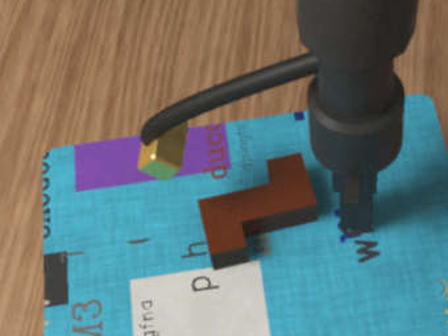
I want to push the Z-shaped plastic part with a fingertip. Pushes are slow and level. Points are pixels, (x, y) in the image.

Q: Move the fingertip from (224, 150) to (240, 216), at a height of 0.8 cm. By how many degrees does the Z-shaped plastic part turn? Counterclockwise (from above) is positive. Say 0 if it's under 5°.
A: 24
